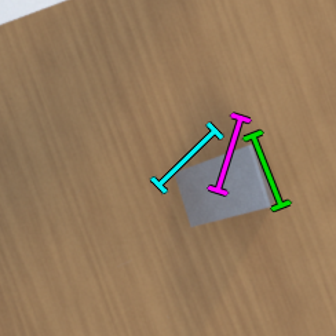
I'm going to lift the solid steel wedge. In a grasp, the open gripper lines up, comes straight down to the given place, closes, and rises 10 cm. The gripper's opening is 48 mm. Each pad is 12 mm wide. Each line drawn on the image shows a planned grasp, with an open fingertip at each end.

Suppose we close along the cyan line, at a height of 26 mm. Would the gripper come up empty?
Yes.
